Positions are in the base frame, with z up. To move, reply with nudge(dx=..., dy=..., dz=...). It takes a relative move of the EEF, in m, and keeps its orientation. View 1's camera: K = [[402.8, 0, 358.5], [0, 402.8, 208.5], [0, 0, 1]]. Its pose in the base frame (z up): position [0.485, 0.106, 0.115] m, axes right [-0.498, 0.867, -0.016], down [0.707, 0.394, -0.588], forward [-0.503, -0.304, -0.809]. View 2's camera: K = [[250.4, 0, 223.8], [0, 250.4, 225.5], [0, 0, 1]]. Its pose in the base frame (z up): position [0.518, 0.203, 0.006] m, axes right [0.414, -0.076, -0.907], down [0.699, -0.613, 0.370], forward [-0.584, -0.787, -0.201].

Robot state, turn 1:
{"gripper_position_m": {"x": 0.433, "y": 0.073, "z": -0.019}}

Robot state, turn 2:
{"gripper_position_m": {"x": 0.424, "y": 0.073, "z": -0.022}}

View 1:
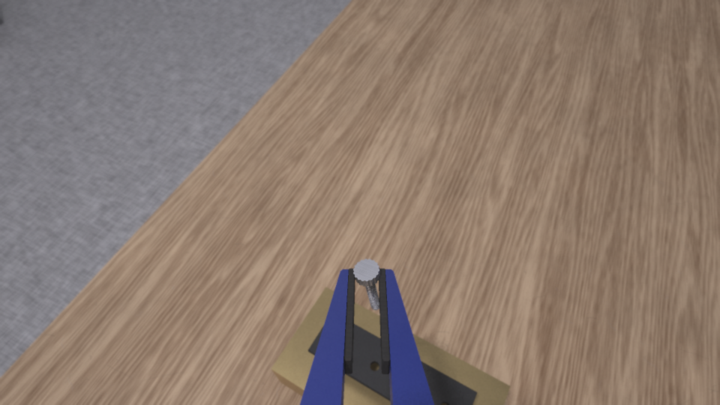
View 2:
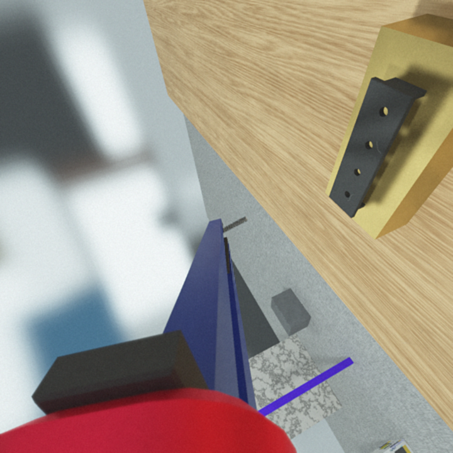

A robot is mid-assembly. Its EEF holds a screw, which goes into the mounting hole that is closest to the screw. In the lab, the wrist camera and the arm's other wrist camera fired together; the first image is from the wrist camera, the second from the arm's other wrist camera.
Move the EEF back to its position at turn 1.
nudge(dx=0.009, dy=0.000, dz=0.003)

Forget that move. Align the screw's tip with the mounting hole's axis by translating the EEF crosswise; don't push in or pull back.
nudge(dx=0.000, dy=0.001, dz=0.000)

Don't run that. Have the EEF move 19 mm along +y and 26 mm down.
nudge(dx=0.000, dy=0.019, dz=-0.026)
